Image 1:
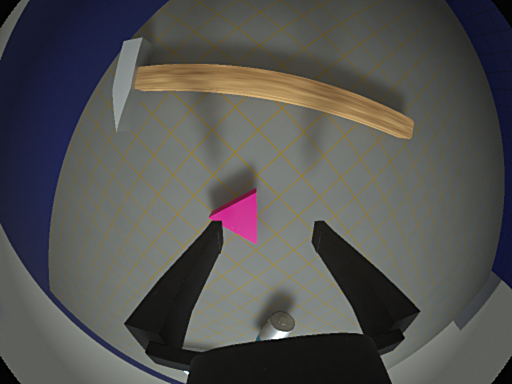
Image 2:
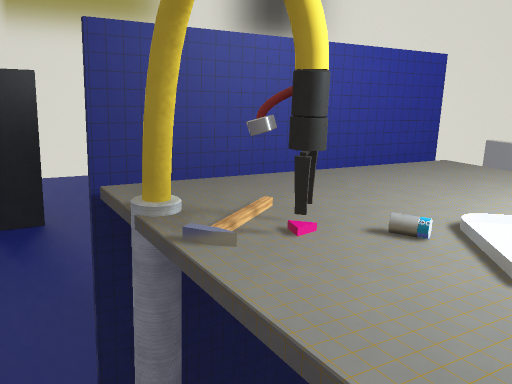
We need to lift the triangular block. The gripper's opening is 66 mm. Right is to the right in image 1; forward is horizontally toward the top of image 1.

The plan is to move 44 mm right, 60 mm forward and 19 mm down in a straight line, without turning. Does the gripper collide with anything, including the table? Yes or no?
No
